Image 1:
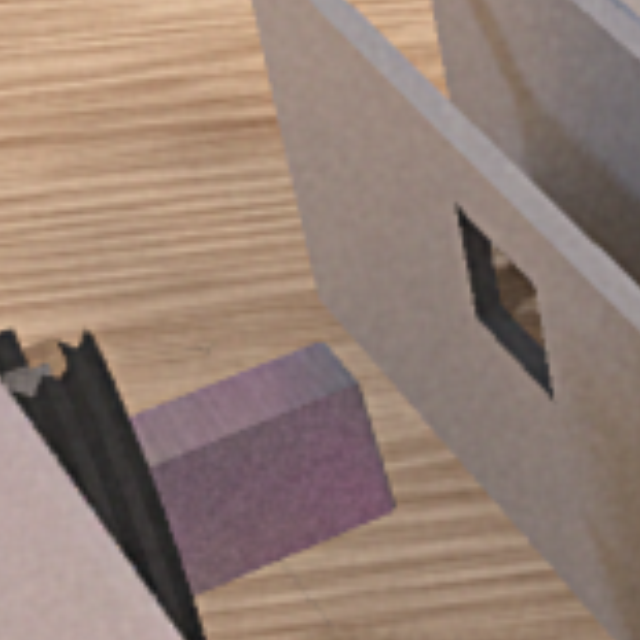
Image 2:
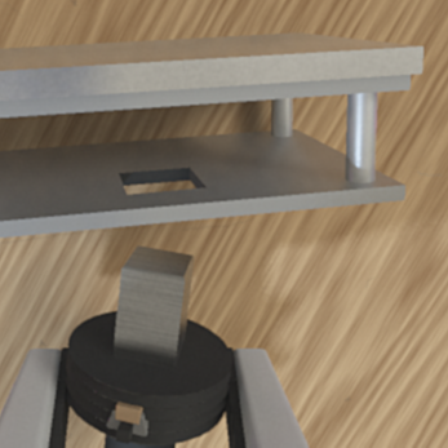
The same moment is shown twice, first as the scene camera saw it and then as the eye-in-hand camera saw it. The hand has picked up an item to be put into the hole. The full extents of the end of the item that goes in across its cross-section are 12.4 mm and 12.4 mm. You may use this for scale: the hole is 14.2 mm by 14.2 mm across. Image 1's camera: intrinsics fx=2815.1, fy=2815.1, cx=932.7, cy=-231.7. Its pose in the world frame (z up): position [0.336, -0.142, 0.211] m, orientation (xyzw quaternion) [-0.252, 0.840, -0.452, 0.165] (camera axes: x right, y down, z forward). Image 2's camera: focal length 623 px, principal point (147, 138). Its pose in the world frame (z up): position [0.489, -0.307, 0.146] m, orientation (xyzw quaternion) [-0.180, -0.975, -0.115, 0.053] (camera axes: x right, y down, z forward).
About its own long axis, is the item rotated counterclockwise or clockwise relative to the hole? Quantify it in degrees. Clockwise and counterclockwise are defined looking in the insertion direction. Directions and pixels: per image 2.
21.1° counterclockwise
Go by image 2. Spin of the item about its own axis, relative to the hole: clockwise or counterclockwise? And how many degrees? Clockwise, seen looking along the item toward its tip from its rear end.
21.1° counterclockwise
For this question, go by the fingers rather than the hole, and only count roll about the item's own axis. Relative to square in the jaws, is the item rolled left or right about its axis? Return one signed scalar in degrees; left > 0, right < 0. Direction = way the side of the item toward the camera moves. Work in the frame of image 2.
12.7
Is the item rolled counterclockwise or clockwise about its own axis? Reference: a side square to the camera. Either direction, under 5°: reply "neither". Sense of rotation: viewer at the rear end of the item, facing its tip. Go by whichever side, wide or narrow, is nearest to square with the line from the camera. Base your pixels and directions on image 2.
Counterclockwise
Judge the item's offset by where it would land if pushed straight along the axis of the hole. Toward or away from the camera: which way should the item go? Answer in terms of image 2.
Toward the camera
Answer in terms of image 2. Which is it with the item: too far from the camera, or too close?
Too far from the camera, 5 mm.
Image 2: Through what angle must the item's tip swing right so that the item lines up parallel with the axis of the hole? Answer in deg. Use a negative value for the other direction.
-8.1
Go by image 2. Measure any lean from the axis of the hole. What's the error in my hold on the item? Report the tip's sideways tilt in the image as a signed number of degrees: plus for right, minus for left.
8.1°
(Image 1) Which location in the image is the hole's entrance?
(504, 302)
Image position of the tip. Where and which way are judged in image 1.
(360, 423)
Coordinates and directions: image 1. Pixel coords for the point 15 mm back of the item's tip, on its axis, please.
(195, 490)
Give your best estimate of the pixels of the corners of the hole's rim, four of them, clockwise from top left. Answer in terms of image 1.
(454, 202), (534, 285), (554, 402), (476, 317)
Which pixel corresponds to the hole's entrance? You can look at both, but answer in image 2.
(160, 193)
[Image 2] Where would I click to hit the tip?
(159, 260)
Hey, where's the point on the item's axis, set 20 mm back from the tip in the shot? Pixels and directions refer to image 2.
(149, 351)
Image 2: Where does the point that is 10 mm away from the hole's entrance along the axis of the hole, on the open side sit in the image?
(163, 244)
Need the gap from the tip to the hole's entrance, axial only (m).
0.015
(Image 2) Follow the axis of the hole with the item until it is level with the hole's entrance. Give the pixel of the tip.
(156, 186)
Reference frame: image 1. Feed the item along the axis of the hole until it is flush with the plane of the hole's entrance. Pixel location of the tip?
(511, 342)
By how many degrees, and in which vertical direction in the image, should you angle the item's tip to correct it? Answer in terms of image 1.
5.8° up
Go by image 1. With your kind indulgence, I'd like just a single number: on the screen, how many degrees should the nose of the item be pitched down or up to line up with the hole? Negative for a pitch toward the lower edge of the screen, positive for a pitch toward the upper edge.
+5.8°
